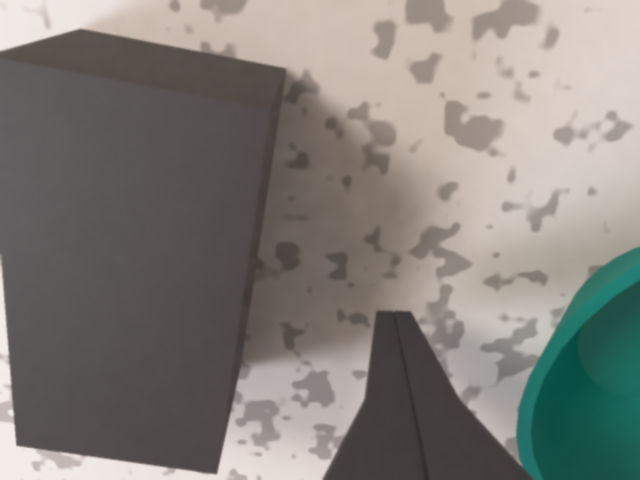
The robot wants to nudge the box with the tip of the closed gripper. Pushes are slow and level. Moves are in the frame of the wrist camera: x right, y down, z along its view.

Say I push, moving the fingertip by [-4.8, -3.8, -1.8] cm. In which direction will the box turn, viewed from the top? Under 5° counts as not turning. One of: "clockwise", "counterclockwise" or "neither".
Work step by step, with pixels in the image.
The push goes from [391, 336] to [182, 177].
In the image, it goes mostly left.
The center of mass is at [150, 258].
The push's line passes above the center of mass.
Pushing left, above the center of mass, turns it counterclockwise.
Answer: counterclockwise

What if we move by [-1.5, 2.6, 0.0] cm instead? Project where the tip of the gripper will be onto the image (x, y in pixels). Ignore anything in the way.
[329, 441]
